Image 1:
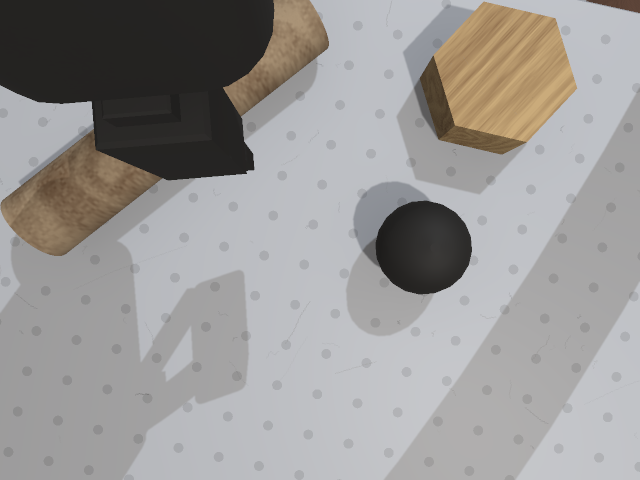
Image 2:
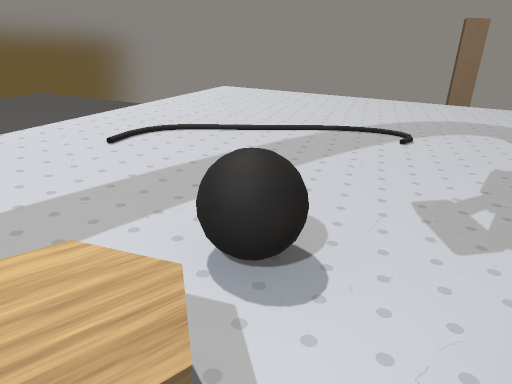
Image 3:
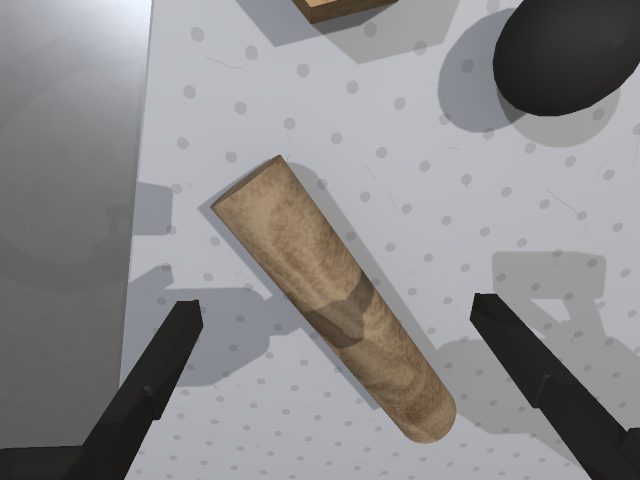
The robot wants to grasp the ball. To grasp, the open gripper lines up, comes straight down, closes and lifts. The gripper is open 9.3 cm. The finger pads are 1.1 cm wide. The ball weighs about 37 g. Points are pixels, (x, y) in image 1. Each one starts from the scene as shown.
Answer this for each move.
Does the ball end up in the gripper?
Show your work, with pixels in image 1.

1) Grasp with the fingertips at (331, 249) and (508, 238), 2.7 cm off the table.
Way in: clear.
The fingers overlap it by 2.2 cm from their tips.
Width at the pads: 4.7 cm
Once gripped, the pads press on it about 10° from head-on.
Weight: about 37 g
Center of mass: (422, 247), 0.2 cm horizontally from the middle of where it's gripped
The pads can hold that.
Answer: Yes

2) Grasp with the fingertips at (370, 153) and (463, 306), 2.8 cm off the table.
Way in: clear.
The fingers overlap it by 2.1 cm from their tips.
Width at the pads: 4.7 cm
Once gripped, the pads press on it about 10° from head-on.
Weight: about 37 g
Center of mass: (422, 247), 0.2 cm horizontally from the middle of where it's gripped
The pads can hold that.
Answer: Yes
